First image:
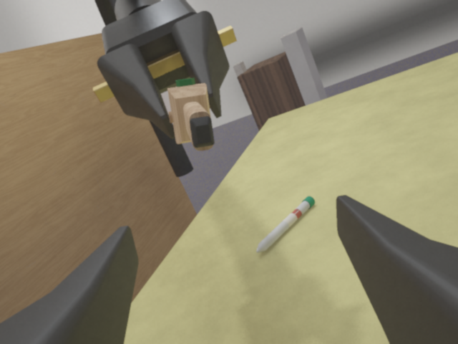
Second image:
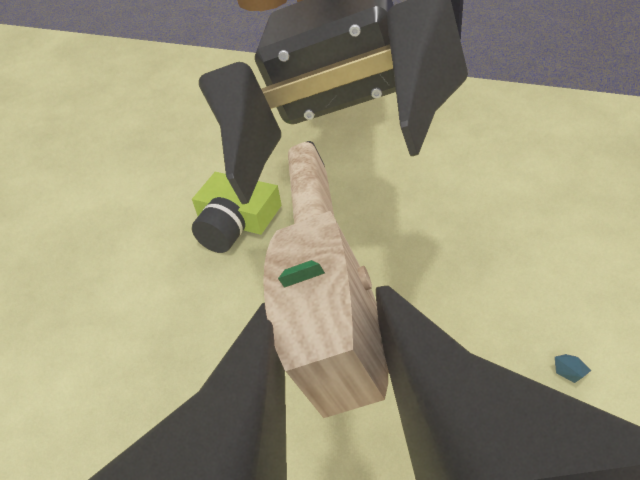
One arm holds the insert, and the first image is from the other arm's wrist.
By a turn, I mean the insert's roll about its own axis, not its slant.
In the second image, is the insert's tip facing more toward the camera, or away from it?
Away
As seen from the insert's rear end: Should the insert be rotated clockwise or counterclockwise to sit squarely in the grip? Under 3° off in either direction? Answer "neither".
Clockwise
